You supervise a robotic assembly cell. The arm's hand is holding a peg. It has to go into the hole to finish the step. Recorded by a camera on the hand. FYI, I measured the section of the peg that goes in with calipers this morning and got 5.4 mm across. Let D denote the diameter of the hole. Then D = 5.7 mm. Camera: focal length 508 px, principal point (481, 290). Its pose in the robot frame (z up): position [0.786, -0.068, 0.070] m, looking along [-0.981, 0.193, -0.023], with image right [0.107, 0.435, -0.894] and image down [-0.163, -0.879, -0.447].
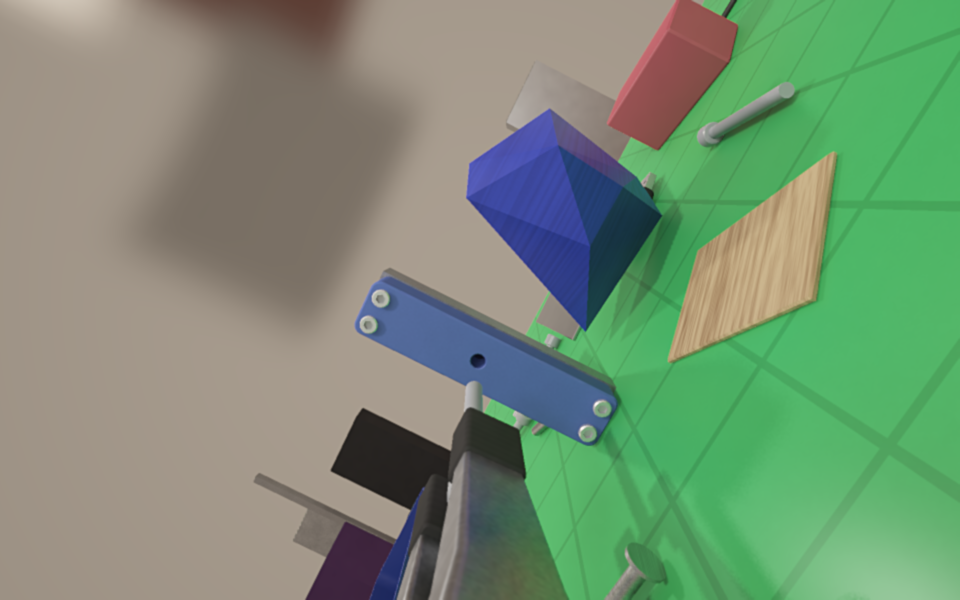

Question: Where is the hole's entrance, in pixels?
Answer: (478, 361)

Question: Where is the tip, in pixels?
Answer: (474, 389)

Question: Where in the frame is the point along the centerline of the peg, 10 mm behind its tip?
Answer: (473, 402)

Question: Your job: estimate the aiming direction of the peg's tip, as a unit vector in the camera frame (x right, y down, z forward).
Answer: [0.00, -0.20, 0.98]

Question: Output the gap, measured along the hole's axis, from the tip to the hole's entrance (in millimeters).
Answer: 28.4 mm

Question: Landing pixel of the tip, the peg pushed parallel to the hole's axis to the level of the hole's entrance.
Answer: (479, 361)

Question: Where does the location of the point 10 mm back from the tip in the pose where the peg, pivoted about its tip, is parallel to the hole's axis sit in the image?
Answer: (471, 401)

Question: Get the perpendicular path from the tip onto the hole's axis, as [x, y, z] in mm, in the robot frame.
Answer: [-0.1, -0.2, 0.6]

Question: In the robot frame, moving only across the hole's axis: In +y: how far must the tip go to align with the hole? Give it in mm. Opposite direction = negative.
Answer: -0.2

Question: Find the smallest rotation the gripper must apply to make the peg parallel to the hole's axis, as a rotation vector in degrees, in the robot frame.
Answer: [-1, -3, 0]
